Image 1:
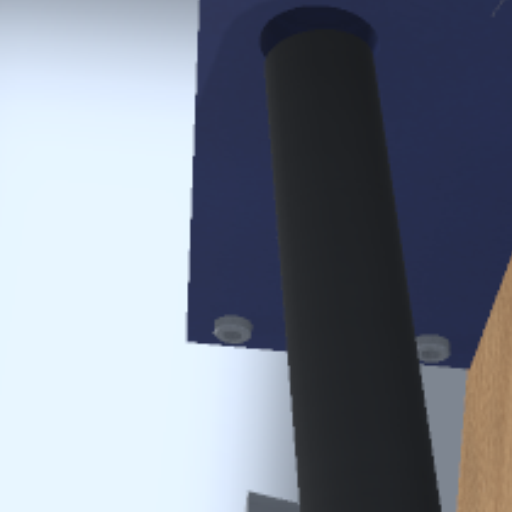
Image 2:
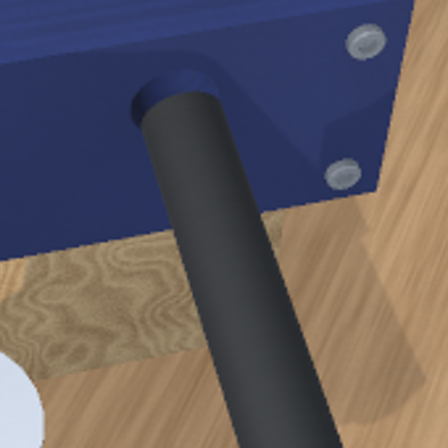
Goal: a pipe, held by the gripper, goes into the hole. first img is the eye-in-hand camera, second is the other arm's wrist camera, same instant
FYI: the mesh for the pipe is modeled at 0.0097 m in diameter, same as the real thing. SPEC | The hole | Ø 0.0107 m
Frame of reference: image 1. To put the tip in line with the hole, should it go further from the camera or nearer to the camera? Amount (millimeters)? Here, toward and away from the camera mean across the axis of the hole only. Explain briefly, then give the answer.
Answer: Image 1: tip at (318, 63), hole at (319, 44)
Image 2: tip at (181, 117), hole at (174, 103)
Let g be the gap along the axis, d the offset away from image 1's camera, and s the offset to the right in image 1
s ≈ 0.1 mm
In image 1 it looks 1.7 mm out along the axis: 0.78 g + 0.62 d = 1.7
In image 2 it looks 0.2 mm across the axis (right is positive): -0.98 d - 0.21 s = 0.2
Solving: g = 2.4 mm, d = -0.2 mm
=> further, 0.2 mm

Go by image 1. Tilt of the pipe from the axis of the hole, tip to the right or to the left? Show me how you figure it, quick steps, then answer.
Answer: Tip at (318, 63)
30 mm back along its center line: (356, 391)
If it were straight, that would be at (303, 390)
The difference has a component of 53.0 px to the right
At about 13.76 px/mm, that's 53.0 / 13.76 = 3.9 mm
Its back end leans asin(3.9 / 30) = 7° that way, so its tip points to the left
=> left
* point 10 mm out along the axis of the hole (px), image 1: (314, 137)
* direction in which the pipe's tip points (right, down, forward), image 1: [-0.05, -0.72, 0.69]
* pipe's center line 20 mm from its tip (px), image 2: (230, 265)
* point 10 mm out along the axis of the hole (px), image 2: (197, 166)
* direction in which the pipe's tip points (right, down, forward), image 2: [-0.23, -0.77, 0.60]
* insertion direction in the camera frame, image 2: [-0.22, -0.68, 0.69]
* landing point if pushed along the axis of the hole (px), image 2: (176, 103)
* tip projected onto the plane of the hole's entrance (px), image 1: (319, 42)
